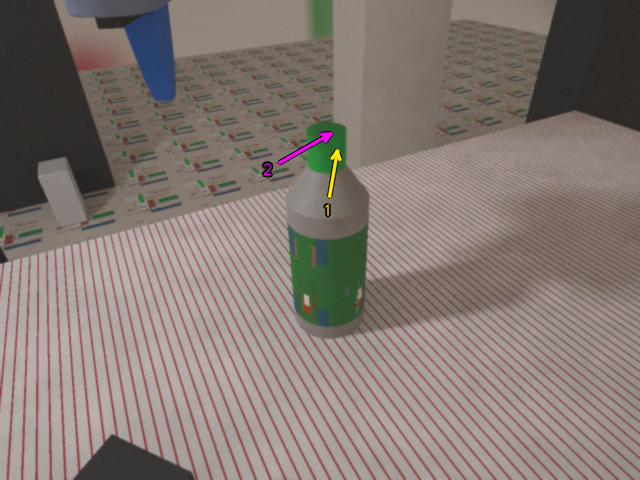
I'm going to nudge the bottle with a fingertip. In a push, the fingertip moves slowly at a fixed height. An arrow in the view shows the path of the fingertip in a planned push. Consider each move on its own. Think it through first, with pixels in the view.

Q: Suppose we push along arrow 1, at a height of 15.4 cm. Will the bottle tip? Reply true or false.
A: Center of mass: [328, 249]
Path: [329, 196] to [337, 151]
The push is 15.4 cm up, and the edge of the base is 3.2 cm past the center of mass.
Tipping takes table friction over about 0.2, and most tables have more.
Answer: true

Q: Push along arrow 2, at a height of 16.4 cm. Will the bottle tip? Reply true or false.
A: Center of mass: [328, 249]
Path: [279, 162] to [330, 133]
The push is 16.4 cm up, and the edge of the base is 3.2 cm past the center of mass.
Tipping takes table friction over about 0.2, and most tables have more.
Answer: true
